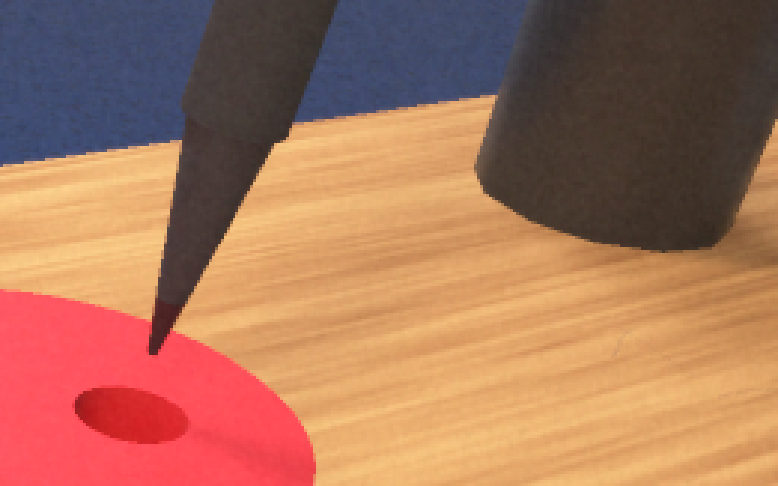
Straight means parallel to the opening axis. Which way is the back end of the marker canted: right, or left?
It's canted right.
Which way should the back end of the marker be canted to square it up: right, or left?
It should be canted left.
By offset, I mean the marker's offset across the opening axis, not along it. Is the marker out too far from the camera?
Yes
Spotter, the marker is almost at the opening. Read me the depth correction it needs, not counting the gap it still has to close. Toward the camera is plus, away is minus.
+2 mm
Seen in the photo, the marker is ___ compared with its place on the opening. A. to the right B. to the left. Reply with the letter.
A
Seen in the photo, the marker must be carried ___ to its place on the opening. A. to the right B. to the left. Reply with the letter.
B
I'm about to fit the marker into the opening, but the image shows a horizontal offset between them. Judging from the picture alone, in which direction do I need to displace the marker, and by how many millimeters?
Left, 1 mm.
